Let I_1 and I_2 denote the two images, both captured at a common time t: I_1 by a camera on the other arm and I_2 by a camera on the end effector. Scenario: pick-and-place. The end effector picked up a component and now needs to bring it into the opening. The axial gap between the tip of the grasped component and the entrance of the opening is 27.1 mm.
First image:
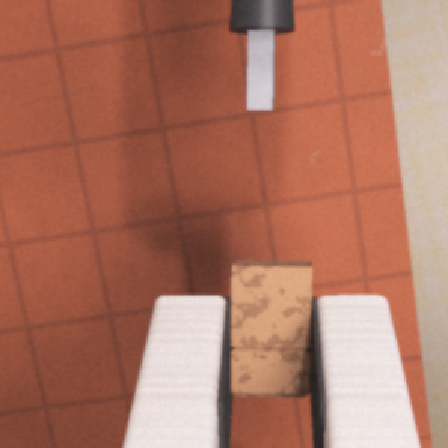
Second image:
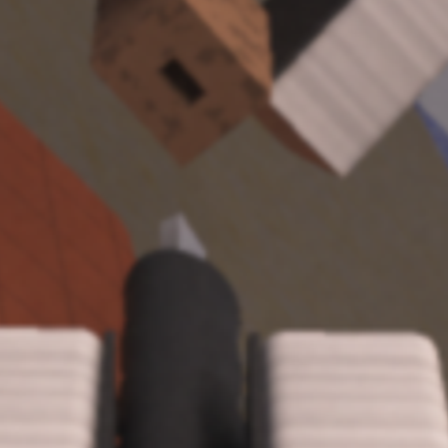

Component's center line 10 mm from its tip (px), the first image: (261, 51)

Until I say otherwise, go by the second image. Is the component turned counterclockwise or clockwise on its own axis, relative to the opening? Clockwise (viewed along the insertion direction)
Clockwise

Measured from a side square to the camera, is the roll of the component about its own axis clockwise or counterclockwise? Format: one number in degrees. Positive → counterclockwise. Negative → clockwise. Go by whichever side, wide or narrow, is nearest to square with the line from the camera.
31
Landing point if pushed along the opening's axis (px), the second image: (184, 115)

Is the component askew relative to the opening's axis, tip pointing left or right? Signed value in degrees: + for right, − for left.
0
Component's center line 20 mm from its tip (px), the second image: (181, 346)
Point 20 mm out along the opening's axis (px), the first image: (275, 151)
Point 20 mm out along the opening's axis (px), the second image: (179, 167)
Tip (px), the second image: (183, 236)
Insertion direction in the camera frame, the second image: [0.03, -0.52, 0.85]
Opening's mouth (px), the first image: (273, 263)

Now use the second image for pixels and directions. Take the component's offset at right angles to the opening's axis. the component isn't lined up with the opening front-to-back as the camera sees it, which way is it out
back, away from the camera

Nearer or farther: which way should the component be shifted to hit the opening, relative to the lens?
Nearer
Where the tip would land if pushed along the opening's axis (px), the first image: (258, 262)
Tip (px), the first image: (260, 110)
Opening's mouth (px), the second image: (181, 82)
